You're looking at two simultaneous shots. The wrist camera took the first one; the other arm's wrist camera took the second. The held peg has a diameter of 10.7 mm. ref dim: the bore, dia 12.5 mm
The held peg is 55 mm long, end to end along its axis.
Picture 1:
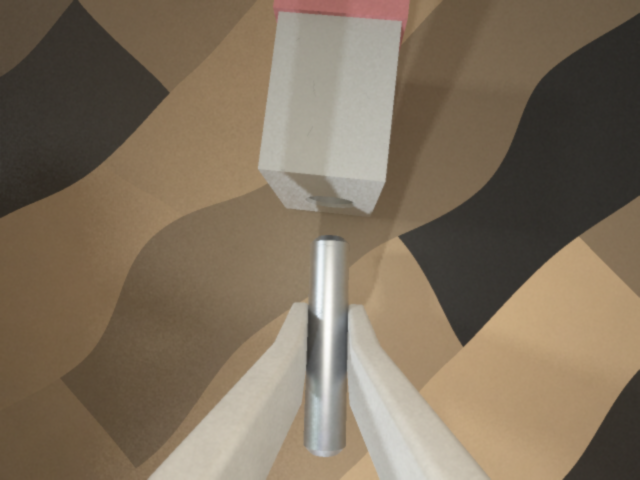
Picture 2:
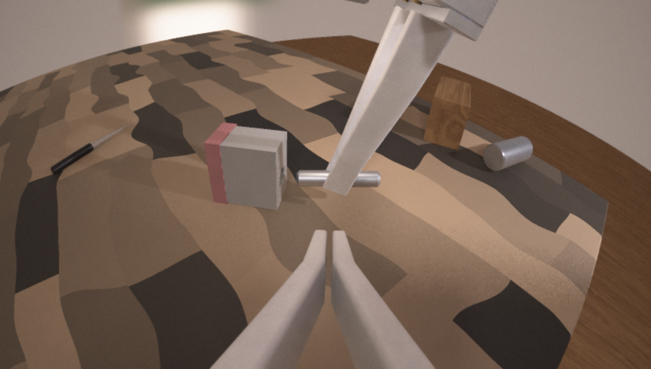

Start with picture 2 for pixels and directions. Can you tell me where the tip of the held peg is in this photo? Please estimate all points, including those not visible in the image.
[297, 178]
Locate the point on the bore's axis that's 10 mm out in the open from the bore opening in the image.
[296, 178]
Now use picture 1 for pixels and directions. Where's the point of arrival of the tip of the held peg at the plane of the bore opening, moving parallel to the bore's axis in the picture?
[334, 202]
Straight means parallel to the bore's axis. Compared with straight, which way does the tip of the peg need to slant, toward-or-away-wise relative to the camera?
Toward the camera
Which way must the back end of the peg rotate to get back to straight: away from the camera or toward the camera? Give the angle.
Away from the camera, 6°
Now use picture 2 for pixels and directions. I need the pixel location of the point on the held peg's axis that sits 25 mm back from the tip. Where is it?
[334, 178]
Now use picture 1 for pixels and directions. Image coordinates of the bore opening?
[330, 202]
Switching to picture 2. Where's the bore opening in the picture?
[282, 176]
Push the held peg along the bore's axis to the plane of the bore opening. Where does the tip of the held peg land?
[282, 176]
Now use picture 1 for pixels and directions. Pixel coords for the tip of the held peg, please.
[330, 237]
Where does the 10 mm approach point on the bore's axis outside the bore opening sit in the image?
[326, 237]
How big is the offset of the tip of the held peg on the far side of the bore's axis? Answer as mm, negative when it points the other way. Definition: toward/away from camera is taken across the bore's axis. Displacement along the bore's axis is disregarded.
0.2
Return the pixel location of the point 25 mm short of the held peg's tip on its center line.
[327, 330]
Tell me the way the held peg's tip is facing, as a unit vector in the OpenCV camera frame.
[0.03, -0.98, 0.19]
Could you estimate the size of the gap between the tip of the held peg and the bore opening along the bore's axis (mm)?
9.9
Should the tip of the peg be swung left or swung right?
It should be swung right.
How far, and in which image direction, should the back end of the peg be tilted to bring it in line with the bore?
5° to the left
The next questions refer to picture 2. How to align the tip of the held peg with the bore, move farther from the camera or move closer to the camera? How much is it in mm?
0.9 mm closer
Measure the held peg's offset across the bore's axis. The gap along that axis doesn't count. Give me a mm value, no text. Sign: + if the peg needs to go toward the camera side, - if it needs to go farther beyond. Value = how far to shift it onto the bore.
0.9
